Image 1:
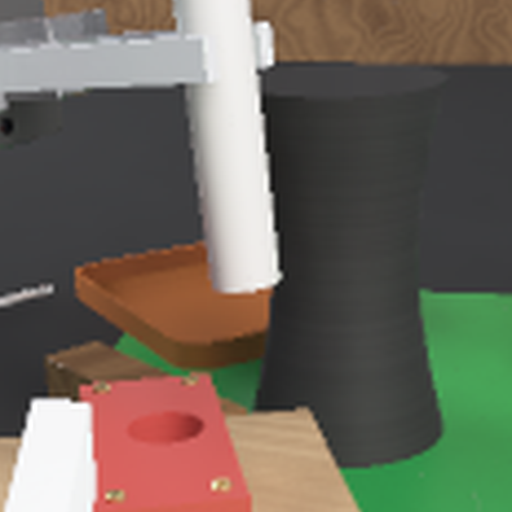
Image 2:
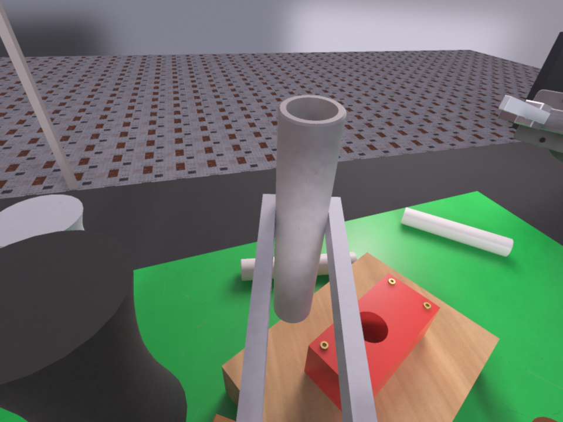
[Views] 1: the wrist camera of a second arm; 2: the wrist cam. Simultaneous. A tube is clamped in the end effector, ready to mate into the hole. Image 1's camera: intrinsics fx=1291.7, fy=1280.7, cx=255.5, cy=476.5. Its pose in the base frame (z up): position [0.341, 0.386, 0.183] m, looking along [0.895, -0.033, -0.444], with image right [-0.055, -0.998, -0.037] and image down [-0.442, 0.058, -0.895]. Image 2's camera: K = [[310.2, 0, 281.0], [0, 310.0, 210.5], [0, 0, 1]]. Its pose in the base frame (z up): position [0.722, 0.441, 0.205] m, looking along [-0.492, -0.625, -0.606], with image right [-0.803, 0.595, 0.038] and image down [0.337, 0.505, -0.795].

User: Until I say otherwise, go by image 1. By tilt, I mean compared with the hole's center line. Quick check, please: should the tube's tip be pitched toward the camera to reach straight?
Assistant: No

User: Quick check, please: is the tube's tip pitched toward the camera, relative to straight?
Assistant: Yes

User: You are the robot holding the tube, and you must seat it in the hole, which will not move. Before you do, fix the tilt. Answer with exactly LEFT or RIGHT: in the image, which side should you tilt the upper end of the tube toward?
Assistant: RIGHT

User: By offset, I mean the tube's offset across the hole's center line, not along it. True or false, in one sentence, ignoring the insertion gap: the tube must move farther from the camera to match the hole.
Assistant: False, it must not move farther from the camera.

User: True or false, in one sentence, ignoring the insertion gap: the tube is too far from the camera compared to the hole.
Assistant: True, it is too far from the camera.

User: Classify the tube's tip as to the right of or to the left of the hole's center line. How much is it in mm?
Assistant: right, 21.8 mm

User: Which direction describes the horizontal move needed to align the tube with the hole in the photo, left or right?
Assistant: Left

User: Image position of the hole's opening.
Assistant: (165, 427)

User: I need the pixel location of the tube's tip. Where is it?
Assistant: (245, 282)

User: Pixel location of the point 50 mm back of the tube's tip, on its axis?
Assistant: (221, 83)

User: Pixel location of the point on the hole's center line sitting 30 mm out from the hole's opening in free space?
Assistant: (156, 308)

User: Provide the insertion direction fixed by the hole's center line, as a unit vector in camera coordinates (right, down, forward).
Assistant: [0.04, 0.90, 0.44]

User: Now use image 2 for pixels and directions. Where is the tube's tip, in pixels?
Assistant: (292, 305)

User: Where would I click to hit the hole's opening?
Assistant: (370, 326)

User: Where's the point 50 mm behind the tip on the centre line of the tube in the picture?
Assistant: (299, 233)

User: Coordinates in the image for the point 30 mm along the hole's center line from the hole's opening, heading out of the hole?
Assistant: (383, 290)

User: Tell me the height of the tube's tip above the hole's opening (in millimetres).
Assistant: 23.1 mm

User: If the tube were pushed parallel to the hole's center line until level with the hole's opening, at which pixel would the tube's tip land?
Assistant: (289, 332)

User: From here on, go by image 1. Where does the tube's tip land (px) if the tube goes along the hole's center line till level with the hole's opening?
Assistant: (249, 366)
